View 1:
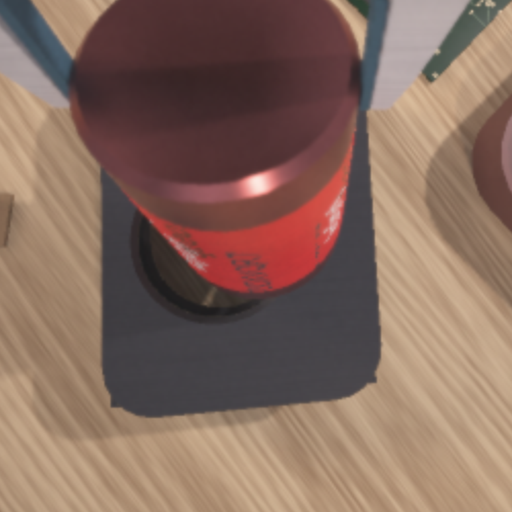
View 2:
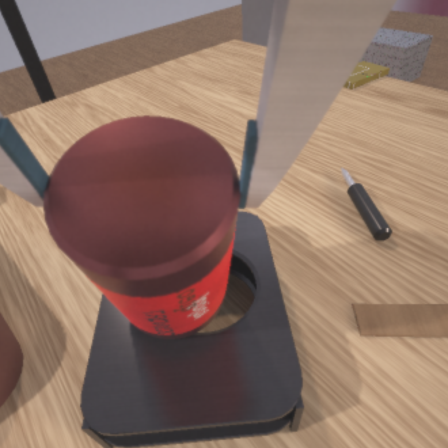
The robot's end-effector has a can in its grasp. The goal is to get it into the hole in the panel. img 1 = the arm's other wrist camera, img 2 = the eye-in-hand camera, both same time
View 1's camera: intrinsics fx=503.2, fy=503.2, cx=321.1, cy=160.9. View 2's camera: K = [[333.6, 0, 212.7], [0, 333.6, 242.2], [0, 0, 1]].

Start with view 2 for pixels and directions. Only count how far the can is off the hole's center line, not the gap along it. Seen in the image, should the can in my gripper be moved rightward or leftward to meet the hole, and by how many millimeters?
Rightward, 15.0 mm

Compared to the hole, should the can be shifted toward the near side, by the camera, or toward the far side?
Toward the far side, 2.4 mm.

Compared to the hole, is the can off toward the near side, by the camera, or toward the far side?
Toward the near side, 2.4 mm.

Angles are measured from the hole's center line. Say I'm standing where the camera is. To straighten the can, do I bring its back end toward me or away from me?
Away

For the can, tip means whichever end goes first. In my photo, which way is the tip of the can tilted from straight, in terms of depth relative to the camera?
Away from the camera

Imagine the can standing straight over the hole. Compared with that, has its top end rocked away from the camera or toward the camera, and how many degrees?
Toward the camera, 19.9 degrees.
